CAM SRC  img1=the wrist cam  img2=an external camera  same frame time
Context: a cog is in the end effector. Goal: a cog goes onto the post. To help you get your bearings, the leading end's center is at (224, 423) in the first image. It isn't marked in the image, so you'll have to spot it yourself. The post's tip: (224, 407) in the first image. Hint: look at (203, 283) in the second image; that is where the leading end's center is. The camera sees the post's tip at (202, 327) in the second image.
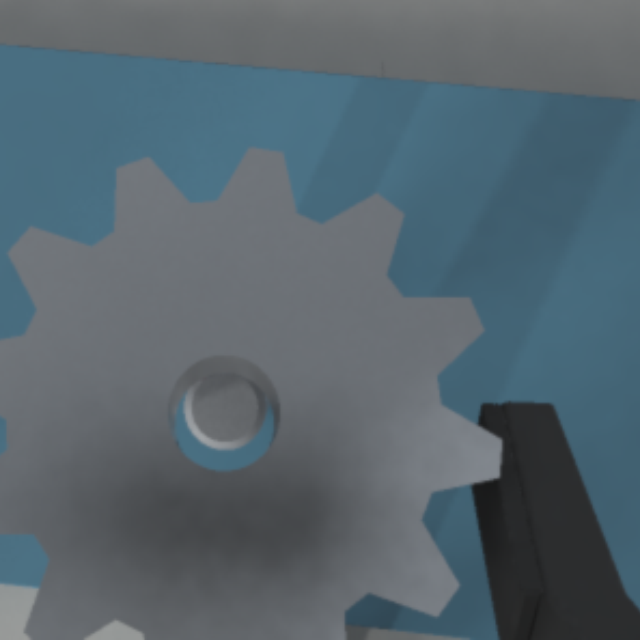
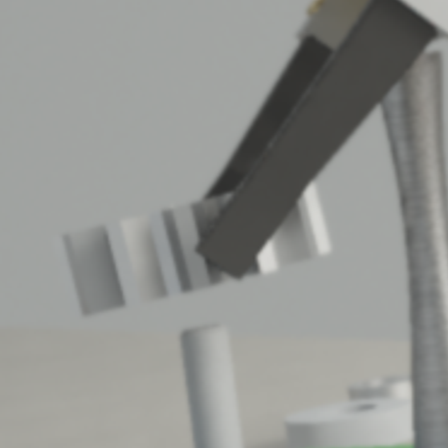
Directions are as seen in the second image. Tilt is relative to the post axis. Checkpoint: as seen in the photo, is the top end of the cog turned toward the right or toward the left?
left
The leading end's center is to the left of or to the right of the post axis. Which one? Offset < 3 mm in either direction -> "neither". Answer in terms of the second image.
neither
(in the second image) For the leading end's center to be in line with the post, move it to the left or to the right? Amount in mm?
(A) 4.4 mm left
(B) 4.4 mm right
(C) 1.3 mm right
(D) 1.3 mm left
D
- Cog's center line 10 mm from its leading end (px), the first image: (224, 417)
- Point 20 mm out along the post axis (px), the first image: (215, 414)
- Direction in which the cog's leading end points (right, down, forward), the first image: [0.00, 0.31, 0.95]
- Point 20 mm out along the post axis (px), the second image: (191, 238)
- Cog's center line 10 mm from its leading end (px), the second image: (192, 239)
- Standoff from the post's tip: 9.7 mm
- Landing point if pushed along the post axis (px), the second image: (209, 326)
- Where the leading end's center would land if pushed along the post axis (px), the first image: (228, 419)
